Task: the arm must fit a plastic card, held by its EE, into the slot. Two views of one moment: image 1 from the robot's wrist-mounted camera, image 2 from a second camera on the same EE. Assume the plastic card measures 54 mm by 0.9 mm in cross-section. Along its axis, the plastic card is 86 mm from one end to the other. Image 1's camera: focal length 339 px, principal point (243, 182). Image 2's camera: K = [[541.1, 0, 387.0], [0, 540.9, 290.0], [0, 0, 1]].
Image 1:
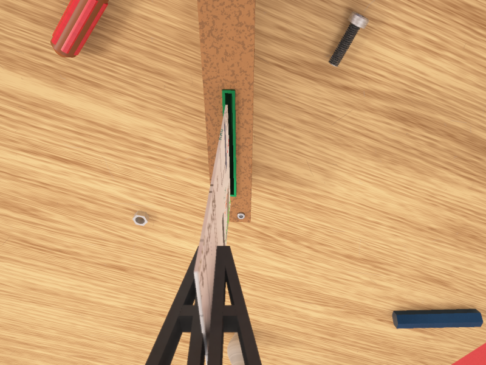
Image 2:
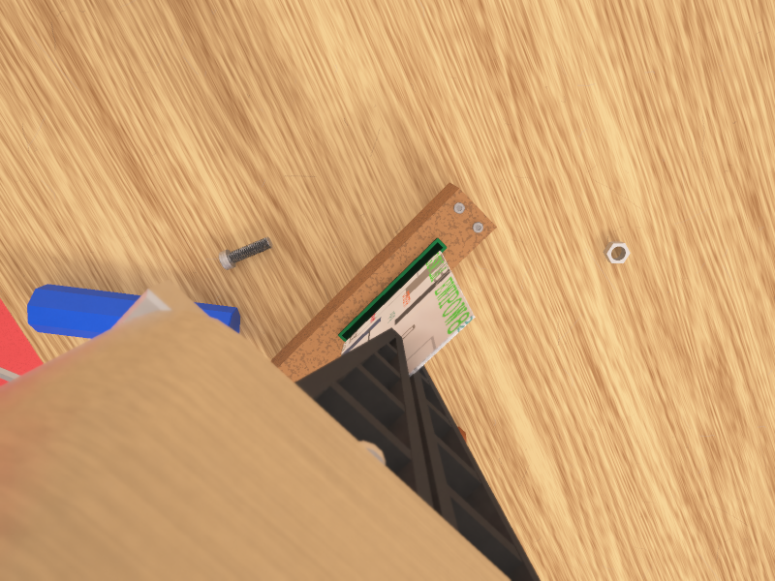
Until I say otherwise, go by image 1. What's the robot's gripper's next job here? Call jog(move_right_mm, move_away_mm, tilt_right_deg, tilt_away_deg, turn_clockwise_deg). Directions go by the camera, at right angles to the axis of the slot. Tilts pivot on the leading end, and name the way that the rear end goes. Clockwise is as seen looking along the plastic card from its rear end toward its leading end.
jog(0.1, 0.0, 0, -1, 0)
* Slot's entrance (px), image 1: (229, 149)
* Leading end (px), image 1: (228, 159)
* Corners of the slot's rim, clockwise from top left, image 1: (224, 93), (232, 93), (234, 194), (228, 194)
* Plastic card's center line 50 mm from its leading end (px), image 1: (217, 238)
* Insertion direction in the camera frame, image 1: [0.04, -0.59, 0.81]
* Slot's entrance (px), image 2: (391, 292)
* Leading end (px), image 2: (391, 298)
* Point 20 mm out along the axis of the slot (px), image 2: (391, 306)
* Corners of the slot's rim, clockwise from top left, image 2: (341, 335), (437, 242), (443, 247), (347, 340)
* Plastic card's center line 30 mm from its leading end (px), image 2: (391, 321)
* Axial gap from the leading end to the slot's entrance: 9.3 mm
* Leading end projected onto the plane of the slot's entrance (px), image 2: (391, 292)
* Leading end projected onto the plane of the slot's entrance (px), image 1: (229, 149)
